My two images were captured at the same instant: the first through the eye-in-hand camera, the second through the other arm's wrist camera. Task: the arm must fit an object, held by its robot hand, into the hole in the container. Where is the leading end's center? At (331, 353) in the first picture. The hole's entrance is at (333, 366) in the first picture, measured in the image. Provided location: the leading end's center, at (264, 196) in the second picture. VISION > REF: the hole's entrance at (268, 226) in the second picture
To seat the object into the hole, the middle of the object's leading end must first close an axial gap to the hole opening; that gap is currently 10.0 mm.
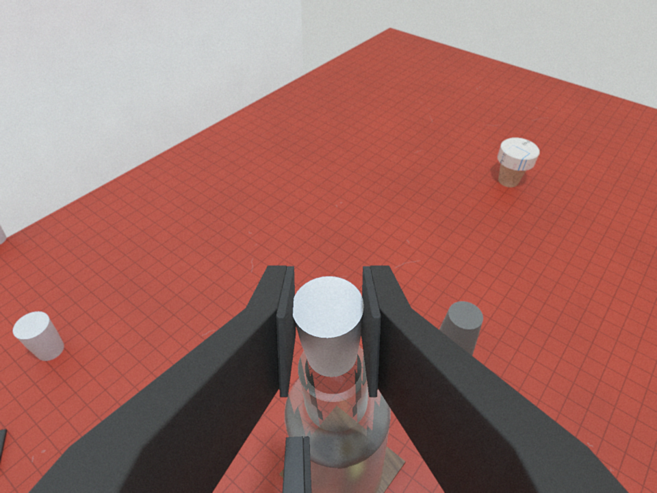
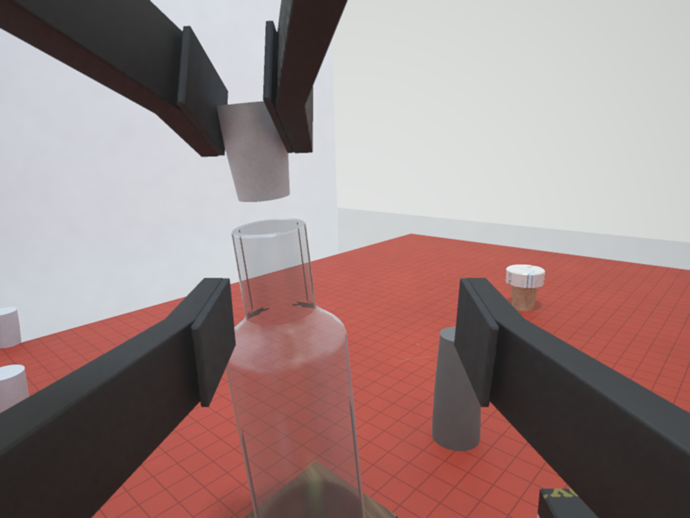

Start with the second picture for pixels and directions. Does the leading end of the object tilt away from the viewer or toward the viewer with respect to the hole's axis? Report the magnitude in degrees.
0 degrees
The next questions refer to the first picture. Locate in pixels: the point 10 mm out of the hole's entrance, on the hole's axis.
(331, 353)
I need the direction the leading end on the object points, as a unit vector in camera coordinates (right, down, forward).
[0.05, 0.64, 0.77]
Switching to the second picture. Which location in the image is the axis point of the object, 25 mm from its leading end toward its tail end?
(252, 116)
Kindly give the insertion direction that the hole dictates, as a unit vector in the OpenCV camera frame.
[0.09, 0.95, 0.31]
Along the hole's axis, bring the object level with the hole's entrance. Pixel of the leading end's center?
(268, 226)
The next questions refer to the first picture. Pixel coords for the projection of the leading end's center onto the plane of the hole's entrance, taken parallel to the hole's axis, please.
(333, 366)
